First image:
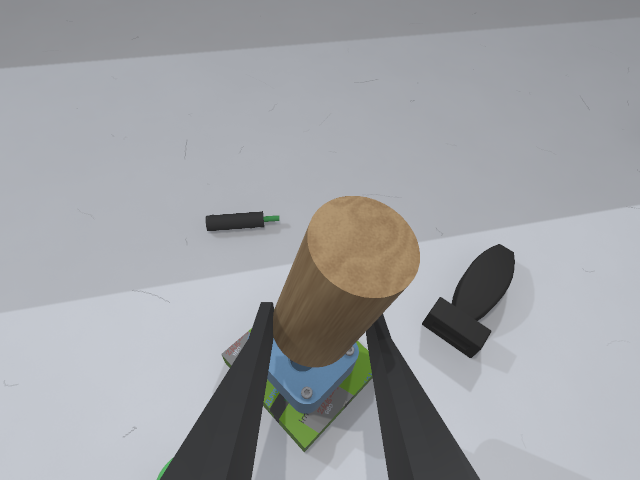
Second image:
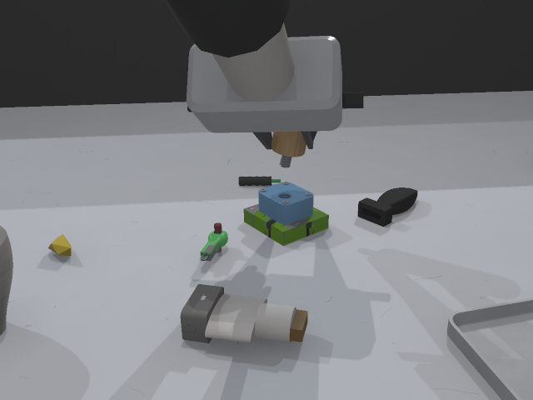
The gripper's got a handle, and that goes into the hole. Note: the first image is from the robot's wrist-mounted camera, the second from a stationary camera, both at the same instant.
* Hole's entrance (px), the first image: (302, 358)
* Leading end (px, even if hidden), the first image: (304, 339)
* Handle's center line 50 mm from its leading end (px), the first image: (338, 285)
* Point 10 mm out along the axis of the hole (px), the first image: (303, 351)
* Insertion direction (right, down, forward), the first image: [-0.06, 0.55, 0.83]
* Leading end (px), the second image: (284, 165)
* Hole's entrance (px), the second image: (284, 195)
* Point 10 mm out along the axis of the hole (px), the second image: (284, 185)
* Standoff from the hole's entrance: 30.3 mm
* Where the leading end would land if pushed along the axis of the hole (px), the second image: (284, 196)
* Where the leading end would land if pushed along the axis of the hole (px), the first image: (302, 362)
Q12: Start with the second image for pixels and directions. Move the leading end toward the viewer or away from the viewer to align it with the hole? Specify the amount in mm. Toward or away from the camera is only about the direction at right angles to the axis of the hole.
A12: Away, 2.0 mm
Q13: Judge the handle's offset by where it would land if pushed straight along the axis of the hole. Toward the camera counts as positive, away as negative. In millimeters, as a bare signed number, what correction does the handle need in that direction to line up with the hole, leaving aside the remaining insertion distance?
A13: -2.0
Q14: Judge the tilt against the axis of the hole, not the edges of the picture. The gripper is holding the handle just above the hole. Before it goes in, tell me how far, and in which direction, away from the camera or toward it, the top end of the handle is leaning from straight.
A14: 3 degrees, toward the camera
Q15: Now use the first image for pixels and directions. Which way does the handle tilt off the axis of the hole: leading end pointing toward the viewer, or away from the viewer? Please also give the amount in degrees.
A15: Away, 1°
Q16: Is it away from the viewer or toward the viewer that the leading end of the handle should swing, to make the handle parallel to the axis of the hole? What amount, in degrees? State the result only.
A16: Toward, 1°
